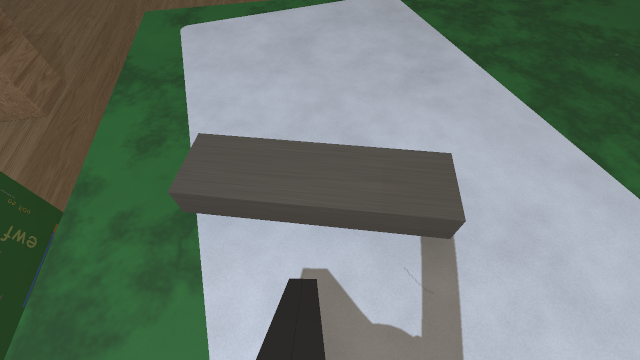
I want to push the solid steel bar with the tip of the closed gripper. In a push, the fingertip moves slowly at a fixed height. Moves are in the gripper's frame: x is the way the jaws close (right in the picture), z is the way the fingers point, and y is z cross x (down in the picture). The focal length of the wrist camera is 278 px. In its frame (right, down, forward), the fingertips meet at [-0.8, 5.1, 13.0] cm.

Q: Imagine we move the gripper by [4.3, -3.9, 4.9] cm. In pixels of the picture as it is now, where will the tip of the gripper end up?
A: [381, 180]

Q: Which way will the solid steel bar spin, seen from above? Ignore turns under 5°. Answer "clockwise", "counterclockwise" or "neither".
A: counterclockwise
